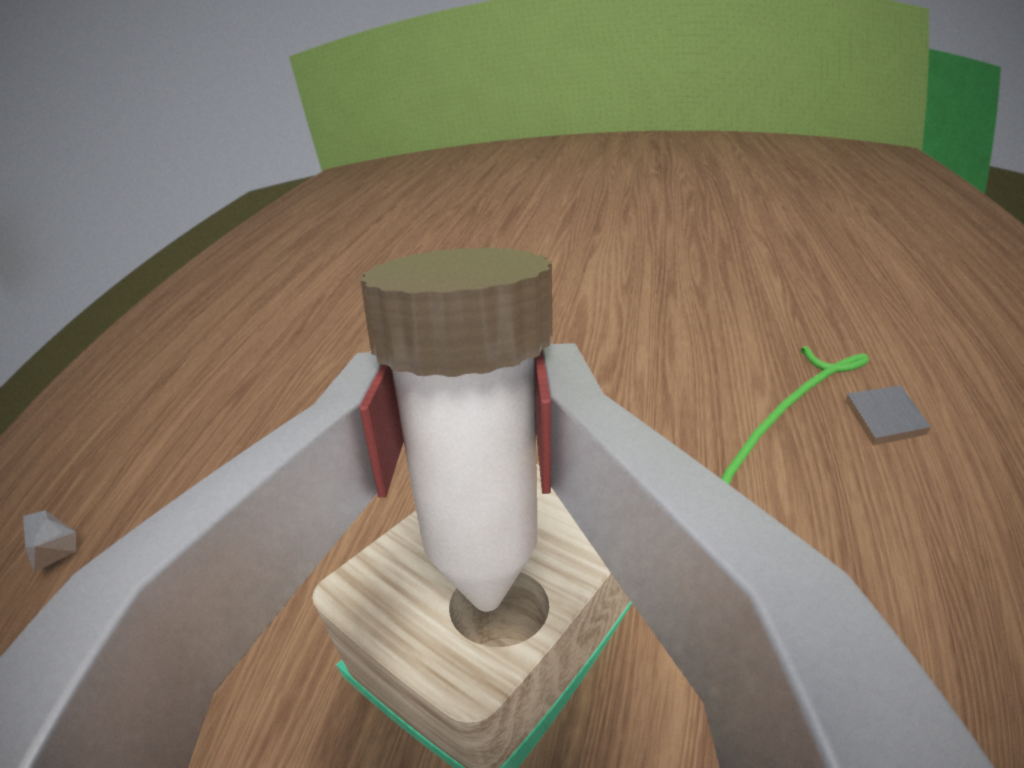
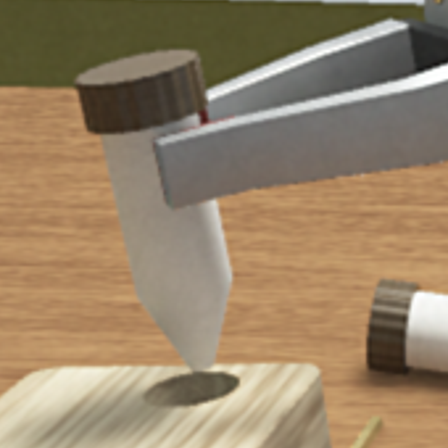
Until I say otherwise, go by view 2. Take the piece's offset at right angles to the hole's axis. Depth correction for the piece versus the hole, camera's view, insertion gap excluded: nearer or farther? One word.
farther

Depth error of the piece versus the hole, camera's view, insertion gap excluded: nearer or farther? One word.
nearer

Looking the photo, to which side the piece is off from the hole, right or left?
Right

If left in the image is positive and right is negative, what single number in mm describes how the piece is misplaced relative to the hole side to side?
-4 mm

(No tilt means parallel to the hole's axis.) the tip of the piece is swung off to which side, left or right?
right
